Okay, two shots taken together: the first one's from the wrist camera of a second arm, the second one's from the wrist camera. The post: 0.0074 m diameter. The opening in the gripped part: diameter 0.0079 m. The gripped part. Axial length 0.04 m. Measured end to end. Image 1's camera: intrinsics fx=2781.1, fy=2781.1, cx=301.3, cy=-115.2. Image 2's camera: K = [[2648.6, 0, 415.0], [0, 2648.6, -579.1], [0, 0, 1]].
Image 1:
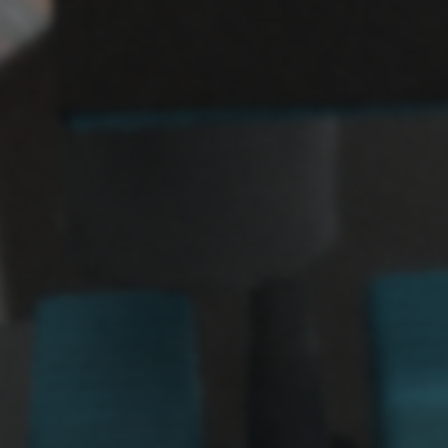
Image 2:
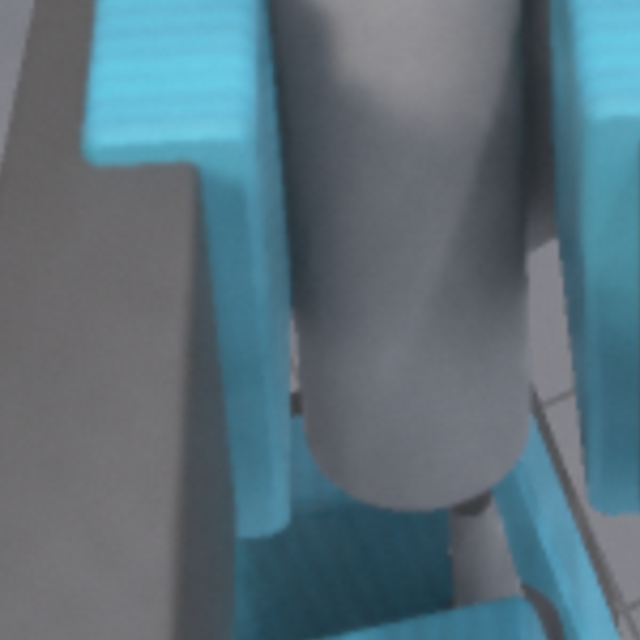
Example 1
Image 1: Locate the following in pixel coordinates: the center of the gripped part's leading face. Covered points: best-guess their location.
(198, 243)
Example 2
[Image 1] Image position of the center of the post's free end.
(275, 262)
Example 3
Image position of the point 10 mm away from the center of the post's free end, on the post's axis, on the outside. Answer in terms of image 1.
(261, 38)
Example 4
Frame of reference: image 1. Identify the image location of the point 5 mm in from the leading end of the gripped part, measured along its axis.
(193, 125)
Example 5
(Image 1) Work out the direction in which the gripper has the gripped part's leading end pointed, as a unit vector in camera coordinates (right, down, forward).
[0.02, 0.97, 0.24]
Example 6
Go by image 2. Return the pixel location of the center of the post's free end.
(469, 497)
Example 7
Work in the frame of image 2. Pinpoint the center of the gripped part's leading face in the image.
(417, 419)
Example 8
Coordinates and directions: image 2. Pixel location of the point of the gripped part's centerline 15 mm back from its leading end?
(404, 187)
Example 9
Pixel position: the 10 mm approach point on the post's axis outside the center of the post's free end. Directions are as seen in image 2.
(440, 342)
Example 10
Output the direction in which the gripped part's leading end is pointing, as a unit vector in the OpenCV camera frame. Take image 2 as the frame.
[0.04, 0.88, 0.47]
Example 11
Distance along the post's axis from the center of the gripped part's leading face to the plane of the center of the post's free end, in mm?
2.2 mm
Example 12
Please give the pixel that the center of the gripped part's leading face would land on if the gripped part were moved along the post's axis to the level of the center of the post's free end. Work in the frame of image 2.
(424, 452)
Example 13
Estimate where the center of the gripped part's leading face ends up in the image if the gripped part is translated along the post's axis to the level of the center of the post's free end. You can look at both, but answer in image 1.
(201, 292)
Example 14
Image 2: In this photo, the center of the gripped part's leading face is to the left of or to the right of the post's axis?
left
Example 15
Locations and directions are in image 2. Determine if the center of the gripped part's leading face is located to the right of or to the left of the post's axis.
left
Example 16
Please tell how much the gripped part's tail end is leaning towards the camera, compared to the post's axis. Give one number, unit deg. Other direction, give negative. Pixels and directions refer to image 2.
+3
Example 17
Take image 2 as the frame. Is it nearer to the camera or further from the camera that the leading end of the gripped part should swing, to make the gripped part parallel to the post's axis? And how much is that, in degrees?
3° nearer
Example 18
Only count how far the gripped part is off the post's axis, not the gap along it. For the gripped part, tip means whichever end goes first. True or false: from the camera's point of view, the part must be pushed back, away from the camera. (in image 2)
False
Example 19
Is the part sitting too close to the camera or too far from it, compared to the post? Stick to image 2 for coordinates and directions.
Too far
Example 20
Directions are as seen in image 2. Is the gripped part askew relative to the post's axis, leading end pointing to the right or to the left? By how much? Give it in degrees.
6° left
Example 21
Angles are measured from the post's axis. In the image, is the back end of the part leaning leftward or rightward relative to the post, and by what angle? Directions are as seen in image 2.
Rightward, 6°
